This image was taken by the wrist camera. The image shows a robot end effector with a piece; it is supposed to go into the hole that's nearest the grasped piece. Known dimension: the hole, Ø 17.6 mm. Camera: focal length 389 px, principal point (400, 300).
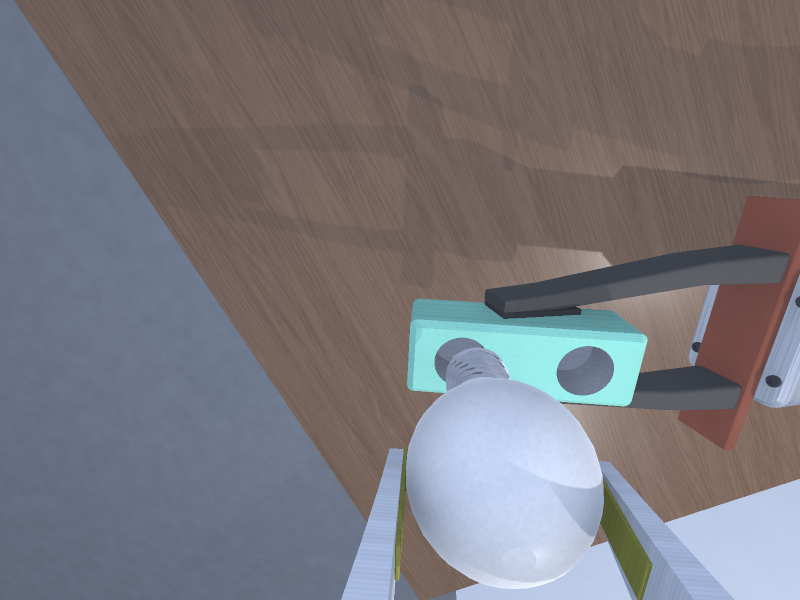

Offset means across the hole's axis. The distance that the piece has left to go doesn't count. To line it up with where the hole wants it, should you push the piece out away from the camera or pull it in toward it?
Push out
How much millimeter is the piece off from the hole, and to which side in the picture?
3.4 mm to the right
